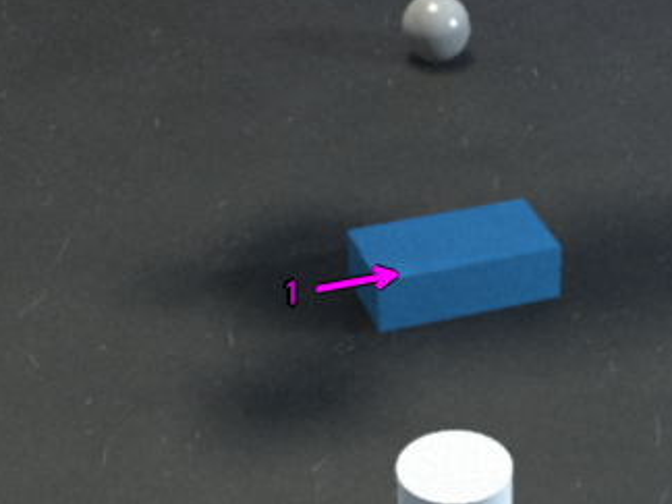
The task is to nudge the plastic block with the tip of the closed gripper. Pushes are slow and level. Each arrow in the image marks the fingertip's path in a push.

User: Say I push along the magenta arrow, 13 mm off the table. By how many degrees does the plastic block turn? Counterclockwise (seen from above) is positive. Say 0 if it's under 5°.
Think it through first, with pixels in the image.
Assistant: The push goes from (319, 288) to (393, 274).
In the image, it goes mostly right.
The center of mass is at (453, 263). Projected to the push's height, it's at (453, 258).
The push's line passes through the center of mass.
Pushing right, through the center of mass, slides it with almost no turn.
Answer: 0
